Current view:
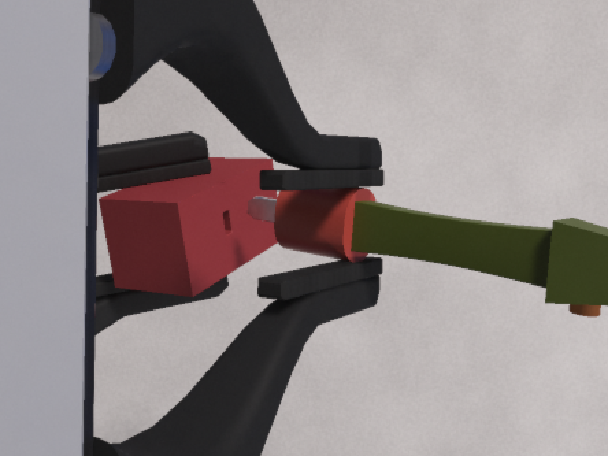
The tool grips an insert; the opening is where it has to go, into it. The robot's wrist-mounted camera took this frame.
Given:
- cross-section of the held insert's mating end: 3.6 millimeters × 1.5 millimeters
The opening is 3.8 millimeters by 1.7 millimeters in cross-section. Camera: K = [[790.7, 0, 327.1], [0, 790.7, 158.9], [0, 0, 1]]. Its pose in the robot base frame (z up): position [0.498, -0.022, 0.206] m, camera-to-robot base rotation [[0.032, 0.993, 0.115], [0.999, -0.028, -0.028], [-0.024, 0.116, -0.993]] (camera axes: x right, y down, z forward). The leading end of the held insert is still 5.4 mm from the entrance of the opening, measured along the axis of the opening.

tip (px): (249, 206)
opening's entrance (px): (228, 222)
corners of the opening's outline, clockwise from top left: (223, 212), (229, 209), (232, 231), (226, 235)
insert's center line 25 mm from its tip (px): (389, 230)
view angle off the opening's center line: 53°
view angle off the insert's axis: 51°
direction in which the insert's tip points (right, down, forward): [-0.82, -0.10, 0.56]
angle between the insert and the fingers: 86°
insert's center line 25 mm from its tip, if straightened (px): (396, 214)
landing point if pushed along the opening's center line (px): (221, 205)
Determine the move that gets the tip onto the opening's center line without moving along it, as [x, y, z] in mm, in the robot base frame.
[3.1, 0.7, -1.3]
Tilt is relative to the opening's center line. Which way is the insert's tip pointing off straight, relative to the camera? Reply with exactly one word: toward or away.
away
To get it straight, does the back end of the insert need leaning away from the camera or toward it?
Away from the camera
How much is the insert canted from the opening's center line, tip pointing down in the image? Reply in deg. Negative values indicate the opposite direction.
-5
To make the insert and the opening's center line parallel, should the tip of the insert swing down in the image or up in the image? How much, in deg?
5° down
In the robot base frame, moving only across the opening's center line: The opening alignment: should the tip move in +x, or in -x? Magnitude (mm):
3.1 mm +x
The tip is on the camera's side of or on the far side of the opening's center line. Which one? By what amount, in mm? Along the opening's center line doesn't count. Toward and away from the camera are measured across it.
2.1 mm to the camera's side
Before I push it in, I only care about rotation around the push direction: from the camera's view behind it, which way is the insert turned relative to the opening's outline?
Clockwise
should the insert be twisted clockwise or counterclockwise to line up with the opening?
counterclockwise
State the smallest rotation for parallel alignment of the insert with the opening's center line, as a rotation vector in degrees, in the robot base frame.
[-5, -2, 4]
